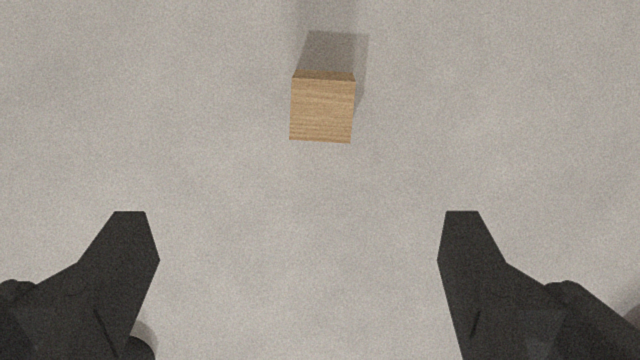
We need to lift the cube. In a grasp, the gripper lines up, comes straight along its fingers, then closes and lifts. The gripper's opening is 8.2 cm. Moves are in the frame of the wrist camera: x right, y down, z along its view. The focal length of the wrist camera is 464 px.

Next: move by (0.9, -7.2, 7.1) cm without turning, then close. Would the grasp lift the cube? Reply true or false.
false
